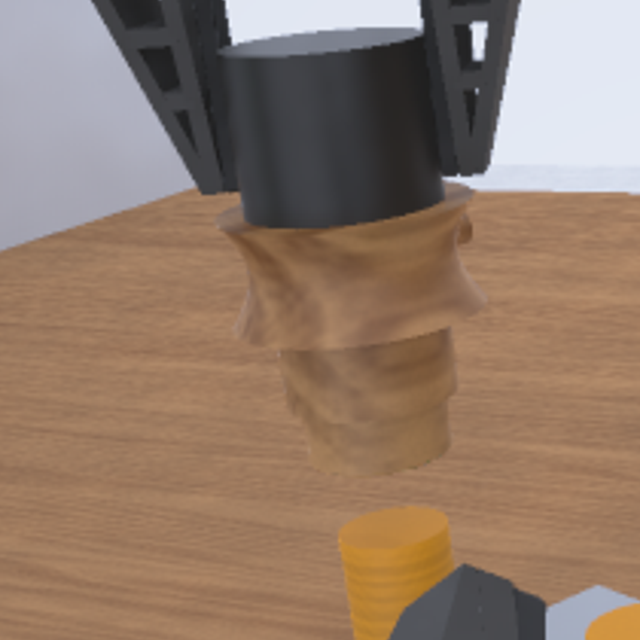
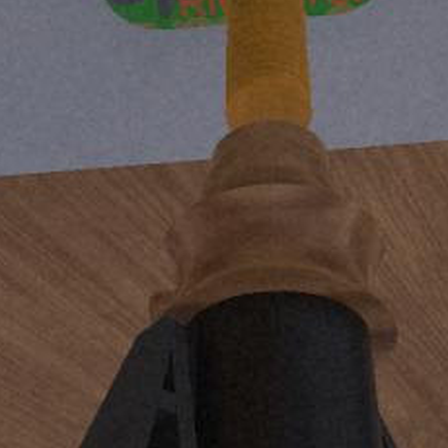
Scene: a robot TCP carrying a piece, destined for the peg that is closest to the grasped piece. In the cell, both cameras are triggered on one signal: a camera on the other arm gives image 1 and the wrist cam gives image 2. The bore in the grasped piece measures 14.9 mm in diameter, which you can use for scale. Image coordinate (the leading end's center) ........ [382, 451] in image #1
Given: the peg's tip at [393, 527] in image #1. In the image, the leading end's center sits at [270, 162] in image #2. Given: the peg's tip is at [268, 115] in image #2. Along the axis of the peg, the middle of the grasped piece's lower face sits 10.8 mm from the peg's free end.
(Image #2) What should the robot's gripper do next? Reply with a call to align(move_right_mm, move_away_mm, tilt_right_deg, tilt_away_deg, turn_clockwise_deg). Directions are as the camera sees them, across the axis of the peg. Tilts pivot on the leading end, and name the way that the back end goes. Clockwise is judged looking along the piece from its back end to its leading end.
align(0.0, 0.0, 0, 0, 0)
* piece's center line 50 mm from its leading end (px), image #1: [325, 70]
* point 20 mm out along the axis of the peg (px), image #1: [372, 386]
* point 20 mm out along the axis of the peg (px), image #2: [271, 205]
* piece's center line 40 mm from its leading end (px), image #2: [277, 389]
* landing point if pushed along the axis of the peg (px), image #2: [268, 115]
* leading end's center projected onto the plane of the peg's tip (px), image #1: [393, 527]
